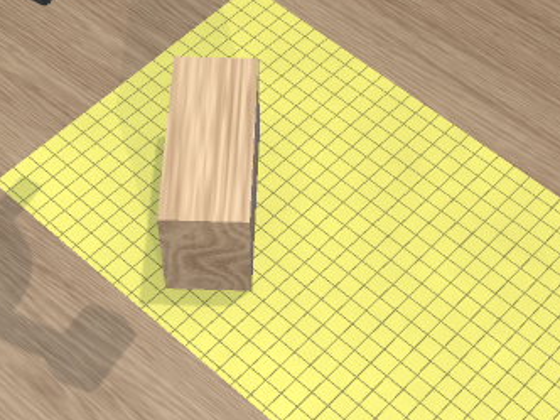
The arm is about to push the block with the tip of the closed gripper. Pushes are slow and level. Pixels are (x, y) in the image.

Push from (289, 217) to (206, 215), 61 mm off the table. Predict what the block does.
It slides, and turns clockwise by about 20° (seen from above).
